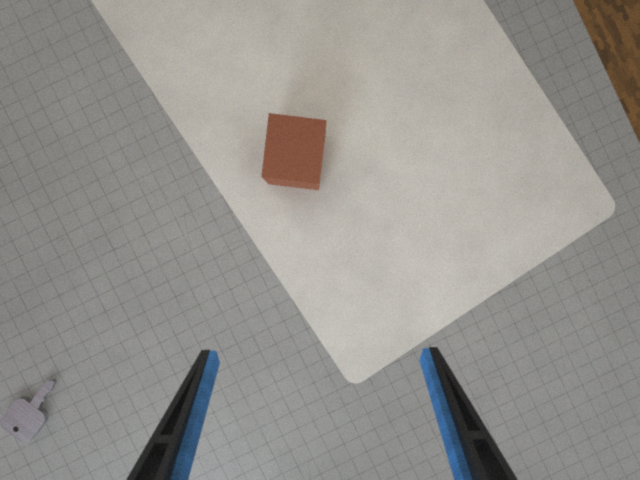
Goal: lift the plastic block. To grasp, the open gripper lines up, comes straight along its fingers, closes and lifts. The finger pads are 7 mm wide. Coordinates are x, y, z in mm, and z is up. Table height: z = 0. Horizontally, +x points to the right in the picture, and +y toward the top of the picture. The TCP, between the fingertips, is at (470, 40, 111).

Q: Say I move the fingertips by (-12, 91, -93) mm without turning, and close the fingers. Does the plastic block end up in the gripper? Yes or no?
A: Yes

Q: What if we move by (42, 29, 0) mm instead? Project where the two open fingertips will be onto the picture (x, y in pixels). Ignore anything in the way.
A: (340, 273) and (542, 271)

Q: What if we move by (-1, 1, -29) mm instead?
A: (237, 327) and (397, 325)
